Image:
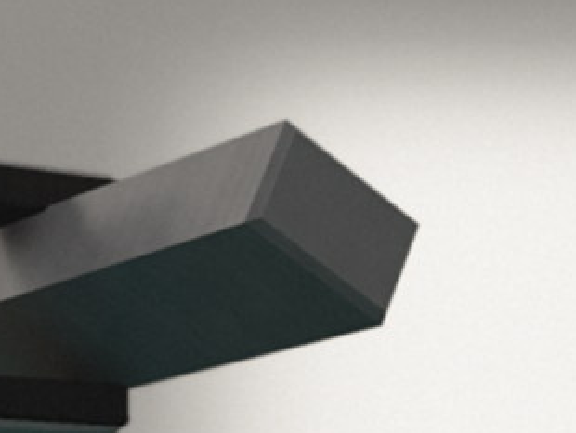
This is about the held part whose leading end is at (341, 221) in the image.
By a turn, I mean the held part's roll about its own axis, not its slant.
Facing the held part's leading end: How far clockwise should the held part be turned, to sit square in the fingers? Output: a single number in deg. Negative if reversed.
-27.5

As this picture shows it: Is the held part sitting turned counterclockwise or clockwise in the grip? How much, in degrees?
27.5° clockwise
